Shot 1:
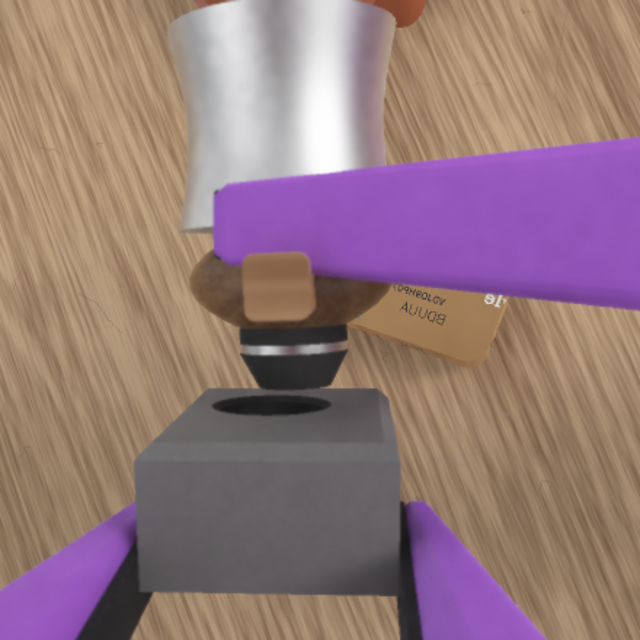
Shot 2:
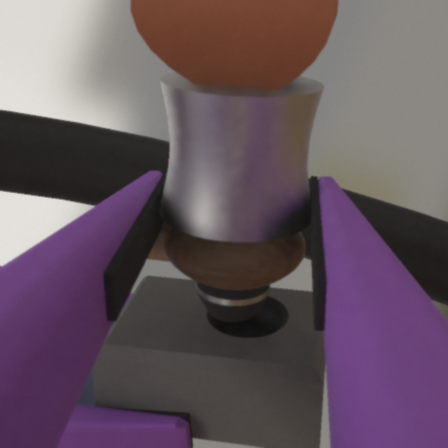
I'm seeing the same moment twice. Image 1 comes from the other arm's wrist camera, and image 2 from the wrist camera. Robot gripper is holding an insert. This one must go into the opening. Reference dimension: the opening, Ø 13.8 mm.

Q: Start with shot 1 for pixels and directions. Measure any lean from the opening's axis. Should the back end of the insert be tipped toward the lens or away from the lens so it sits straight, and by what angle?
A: Toward the lens, 2°
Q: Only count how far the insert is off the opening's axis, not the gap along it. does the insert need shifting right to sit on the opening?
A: no
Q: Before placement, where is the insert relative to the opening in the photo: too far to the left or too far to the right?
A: It's too far to the right.
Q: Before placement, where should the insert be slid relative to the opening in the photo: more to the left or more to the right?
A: It should be slid more to the left.
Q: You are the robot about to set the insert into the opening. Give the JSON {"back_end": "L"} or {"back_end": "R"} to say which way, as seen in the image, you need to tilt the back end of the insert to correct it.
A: {"back_end": "R"}
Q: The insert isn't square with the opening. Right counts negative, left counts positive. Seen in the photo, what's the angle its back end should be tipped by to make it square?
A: -2°
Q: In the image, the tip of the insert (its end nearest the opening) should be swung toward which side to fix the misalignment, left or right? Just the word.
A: left
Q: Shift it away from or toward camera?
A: Away
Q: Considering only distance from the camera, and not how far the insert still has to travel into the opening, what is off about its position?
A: It is too close to the camera
